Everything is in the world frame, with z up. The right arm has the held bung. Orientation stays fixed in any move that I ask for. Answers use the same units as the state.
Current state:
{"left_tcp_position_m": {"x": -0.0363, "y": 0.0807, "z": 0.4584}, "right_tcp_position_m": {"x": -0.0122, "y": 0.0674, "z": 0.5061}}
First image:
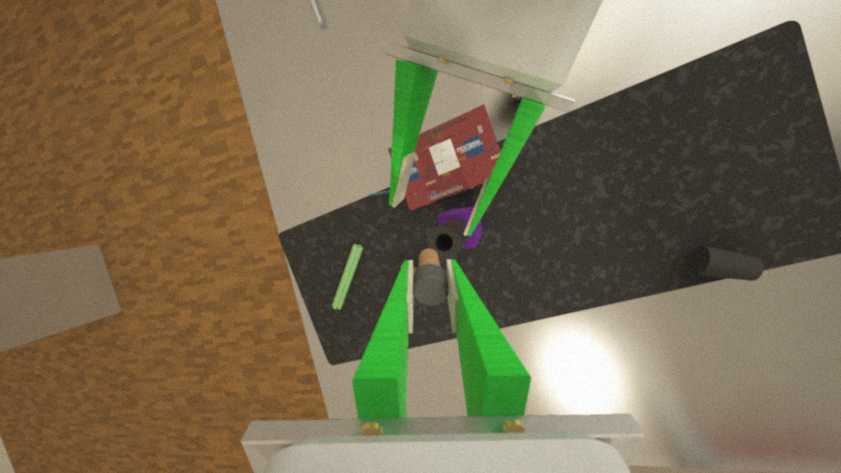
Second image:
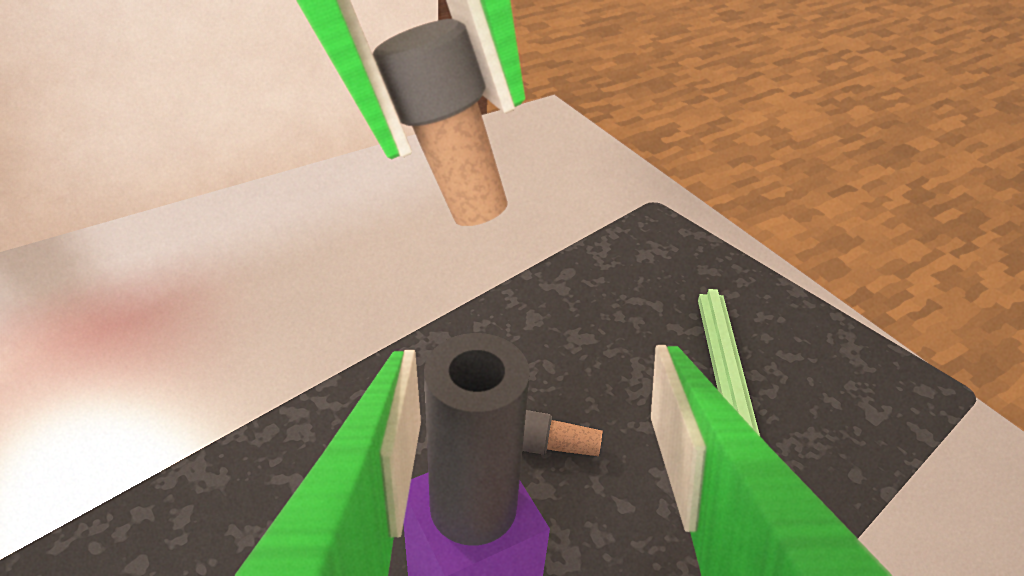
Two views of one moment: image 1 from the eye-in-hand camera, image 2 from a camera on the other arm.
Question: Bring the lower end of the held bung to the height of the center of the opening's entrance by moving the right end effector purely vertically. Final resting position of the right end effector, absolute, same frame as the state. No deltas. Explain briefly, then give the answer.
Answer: Now at {"x": -0.0122, "y": 0.0674, "z": 0.5061}
Move by {"x": 0.0000, "y": 0.0000, "z": -0.0458}
x: -0.0122 + 0.0000 = -0.0122
y: 0.0674 + 0.0000 = 0.0674
z: 0.5061 - 0.0458 = 0.4603
Answer: {"x": -0.0122, "y": 0.0674, "z": 0.4603}
